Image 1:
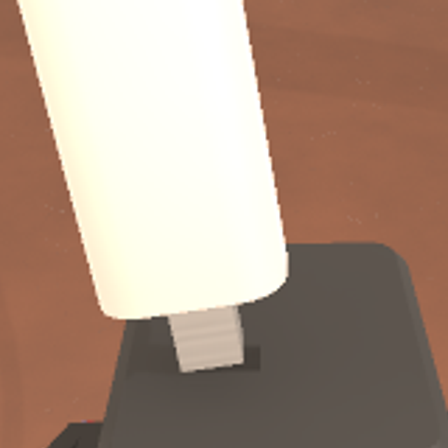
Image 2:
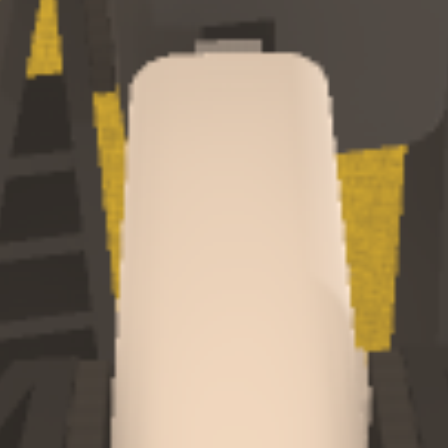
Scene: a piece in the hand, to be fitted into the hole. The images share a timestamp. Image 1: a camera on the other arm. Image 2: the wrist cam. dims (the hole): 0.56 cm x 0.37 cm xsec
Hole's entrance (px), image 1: [225, 358]
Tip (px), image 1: [213, 358]
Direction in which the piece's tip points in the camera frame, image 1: [0.14, 0.90, 0.42]
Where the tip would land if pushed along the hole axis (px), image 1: [214, 364]
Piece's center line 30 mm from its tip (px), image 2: [236, 346]
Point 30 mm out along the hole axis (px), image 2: [318, 338]
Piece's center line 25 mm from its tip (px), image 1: [145, 49]

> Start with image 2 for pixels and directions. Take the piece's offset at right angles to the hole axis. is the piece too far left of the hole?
yes

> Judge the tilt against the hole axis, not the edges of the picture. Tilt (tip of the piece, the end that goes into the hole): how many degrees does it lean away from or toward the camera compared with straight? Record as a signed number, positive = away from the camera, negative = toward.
4°
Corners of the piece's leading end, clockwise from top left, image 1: [184, 352], [244, 343], [243, 363], [181, 372]

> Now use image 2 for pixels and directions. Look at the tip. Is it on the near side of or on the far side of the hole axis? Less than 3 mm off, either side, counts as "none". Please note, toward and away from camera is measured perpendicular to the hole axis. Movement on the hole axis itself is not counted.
none
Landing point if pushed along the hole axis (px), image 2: [227, 51]
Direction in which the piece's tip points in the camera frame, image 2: [-0.06, -0.61, 0.79]
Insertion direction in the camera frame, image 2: [-0.20, -0.64, 0.74]
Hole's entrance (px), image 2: [239, 42]

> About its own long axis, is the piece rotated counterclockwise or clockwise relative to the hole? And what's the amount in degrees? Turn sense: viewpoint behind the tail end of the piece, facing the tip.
0°

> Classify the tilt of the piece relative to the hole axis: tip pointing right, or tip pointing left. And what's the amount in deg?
Right, 8°
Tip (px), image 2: [229, 55]

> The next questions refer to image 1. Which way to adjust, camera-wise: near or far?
Far.

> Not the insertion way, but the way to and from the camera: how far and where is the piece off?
1 mm too close to the camera
